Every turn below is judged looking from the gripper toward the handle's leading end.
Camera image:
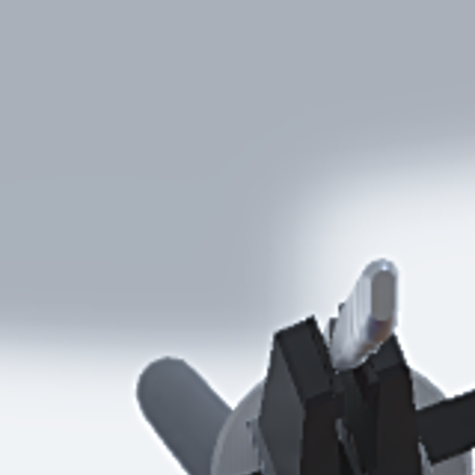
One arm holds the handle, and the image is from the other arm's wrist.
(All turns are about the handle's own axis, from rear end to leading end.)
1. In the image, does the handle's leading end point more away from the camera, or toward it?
toward
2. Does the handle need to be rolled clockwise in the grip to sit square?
yes
